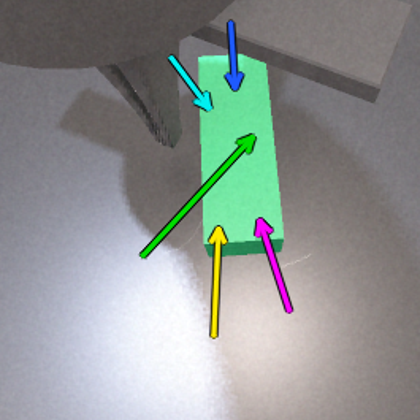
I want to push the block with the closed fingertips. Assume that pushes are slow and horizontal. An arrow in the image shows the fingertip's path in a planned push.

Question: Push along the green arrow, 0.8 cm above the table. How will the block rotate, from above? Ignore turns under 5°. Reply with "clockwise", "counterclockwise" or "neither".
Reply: counterclockwise
